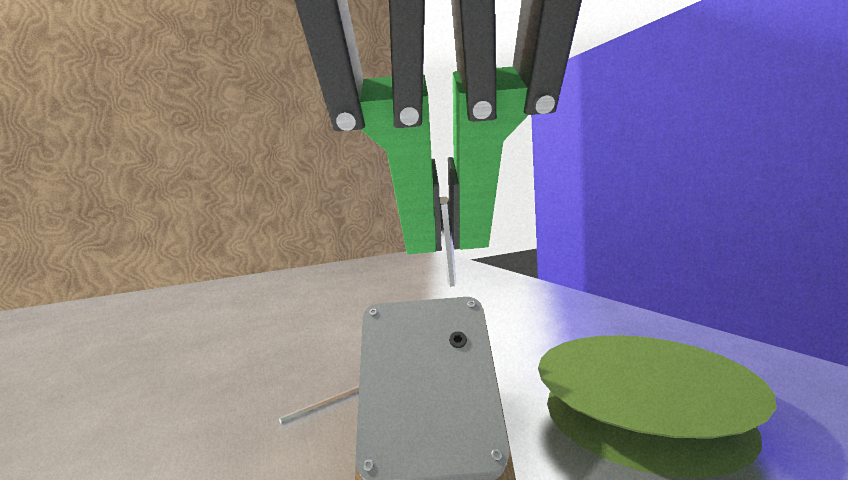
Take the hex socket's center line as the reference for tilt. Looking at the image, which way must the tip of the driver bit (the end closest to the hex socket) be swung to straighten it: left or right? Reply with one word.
left
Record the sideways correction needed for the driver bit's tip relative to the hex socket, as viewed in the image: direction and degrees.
Left, 2.5°
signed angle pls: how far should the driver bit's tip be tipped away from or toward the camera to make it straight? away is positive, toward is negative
-8.4°
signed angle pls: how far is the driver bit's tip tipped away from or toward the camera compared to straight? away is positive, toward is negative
+8.4°
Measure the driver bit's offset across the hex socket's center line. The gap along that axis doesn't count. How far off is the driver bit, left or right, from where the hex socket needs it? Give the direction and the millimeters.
3 mm left
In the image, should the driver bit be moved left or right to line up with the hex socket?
Right
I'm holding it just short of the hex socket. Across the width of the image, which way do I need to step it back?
To the right.
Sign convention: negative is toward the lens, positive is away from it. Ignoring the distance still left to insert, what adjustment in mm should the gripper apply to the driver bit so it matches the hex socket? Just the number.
-1
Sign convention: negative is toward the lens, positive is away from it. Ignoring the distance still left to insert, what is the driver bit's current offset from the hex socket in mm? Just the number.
1
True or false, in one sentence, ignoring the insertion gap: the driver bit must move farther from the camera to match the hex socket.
False, it must not move farther from the camera.
